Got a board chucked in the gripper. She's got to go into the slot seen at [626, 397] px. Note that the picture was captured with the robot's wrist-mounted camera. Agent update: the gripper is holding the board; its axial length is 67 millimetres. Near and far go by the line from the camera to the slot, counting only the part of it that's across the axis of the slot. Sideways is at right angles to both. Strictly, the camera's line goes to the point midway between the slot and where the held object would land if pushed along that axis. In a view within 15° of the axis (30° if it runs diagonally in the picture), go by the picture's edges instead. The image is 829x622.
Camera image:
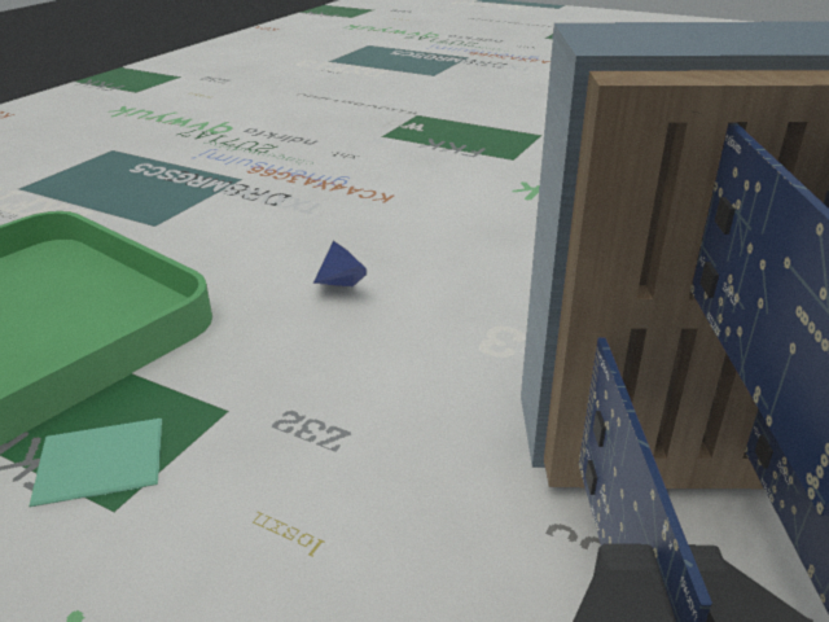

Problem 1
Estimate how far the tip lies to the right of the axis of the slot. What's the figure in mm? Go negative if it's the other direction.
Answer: -8.0

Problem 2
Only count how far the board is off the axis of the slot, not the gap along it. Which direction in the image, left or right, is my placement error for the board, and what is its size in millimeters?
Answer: Left, 8.0 mm

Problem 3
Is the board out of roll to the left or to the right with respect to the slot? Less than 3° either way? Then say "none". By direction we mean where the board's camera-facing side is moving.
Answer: none

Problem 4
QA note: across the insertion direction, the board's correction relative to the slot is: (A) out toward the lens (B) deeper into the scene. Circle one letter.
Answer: B

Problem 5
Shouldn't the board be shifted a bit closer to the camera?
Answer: No

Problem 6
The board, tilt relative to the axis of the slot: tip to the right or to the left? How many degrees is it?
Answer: 1° left

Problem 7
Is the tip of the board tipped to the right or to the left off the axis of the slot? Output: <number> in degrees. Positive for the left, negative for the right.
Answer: 1

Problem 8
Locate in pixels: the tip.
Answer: [591, 403]

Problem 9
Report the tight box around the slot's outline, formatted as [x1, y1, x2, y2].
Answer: [607, 328, 647, 458]

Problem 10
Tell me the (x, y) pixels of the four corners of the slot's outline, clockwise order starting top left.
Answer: [631, 328], [647, 328], [621, 458], [607, 458]

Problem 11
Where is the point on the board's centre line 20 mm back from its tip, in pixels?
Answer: [611, 465]

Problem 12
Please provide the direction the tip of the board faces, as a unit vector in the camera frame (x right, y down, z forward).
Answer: [0.00, -0.53, 0.85]

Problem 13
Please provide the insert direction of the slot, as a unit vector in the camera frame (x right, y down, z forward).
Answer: [0.02, -0.54, 0.84]

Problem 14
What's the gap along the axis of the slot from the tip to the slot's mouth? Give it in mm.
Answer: 3.9 mm

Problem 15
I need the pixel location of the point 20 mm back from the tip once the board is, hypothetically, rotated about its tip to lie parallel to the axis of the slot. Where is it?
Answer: [608, 466]

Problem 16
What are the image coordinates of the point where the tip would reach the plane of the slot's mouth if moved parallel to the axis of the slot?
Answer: [587, 393]
